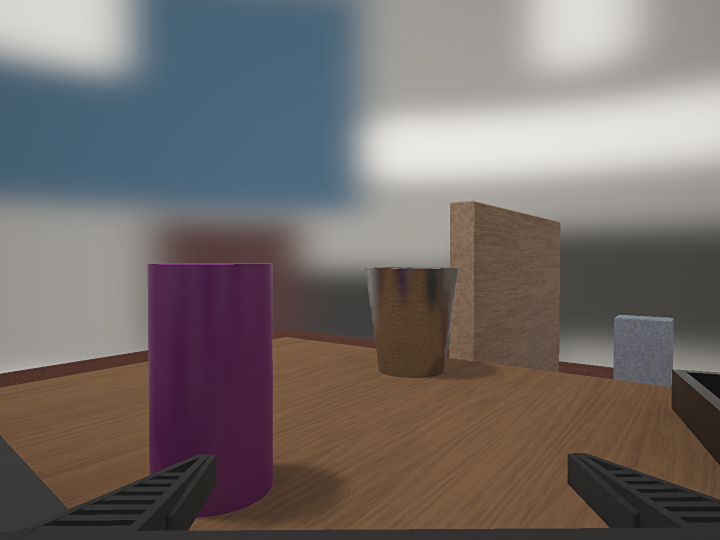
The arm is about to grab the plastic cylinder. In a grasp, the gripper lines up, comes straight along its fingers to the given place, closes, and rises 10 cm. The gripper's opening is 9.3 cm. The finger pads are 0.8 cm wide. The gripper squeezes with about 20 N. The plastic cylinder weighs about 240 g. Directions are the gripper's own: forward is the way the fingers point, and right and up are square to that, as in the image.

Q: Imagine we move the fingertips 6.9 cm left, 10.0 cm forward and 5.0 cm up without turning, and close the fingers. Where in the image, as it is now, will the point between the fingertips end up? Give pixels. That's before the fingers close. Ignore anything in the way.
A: [229, 271]

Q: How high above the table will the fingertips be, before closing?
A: 10.4 cm

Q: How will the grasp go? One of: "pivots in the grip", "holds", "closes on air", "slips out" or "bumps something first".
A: holds
